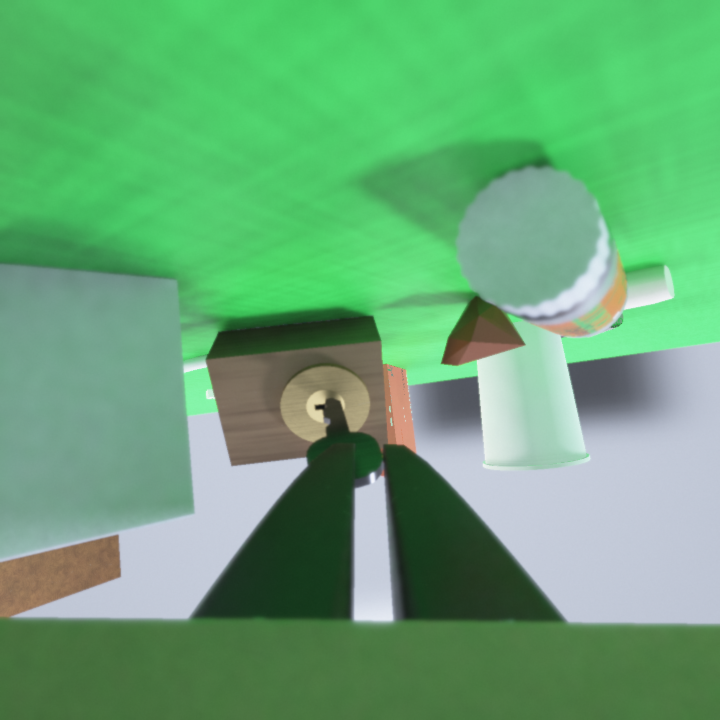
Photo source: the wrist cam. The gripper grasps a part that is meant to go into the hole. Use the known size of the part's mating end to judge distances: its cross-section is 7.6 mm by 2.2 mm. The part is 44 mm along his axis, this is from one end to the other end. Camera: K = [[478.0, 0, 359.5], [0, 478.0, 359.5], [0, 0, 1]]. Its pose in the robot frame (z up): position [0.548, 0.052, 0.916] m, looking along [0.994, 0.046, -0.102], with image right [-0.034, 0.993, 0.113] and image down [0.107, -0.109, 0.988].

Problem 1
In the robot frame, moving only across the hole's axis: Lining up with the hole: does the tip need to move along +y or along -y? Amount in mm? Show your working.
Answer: Move right ≈ -1.4 mm, along [0.03, 1.00, 0.05]
Move farther from the camera ≈ 2.6 mm, along [0.53, -0.06, 0.85]
y: -1.4 × 1.0 + 2.6 × -0.06 = -1.6 mm
Final answer: -y, 1.6 mm
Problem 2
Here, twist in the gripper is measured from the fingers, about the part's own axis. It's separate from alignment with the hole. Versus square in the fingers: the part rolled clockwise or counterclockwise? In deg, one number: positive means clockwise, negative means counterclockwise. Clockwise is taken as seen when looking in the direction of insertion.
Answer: -6
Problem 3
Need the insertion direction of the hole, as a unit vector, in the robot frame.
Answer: [0.85, 0.00, -0.53]
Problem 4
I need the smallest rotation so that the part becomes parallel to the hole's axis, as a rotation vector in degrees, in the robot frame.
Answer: [3, -2, 5]
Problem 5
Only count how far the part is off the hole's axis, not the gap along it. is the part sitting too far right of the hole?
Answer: yes
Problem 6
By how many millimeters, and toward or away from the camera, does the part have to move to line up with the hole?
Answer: 2.6 mm away from the camera.
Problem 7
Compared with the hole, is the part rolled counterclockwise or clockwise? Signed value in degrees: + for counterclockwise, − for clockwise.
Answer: 0
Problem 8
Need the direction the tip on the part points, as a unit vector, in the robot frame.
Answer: [0.82, -0.10, -0.56]
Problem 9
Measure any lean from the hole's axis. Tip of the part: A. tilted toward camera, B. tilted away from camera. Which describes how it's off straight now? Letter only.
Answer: A
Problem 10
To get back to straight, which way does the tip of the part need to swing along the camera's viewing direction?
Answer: Away from the camera
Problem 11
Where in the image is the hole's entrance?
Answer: (325, 406)
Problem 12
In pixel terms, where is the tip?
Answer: (329, 400)
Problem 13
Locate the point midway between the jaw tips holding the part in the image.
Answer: (369, 448)
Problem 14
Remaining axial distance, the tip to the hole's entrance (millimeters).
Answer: 0.7 mm
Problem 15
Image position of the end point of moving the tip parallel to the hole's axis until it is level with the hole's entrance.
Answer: (329, 399)
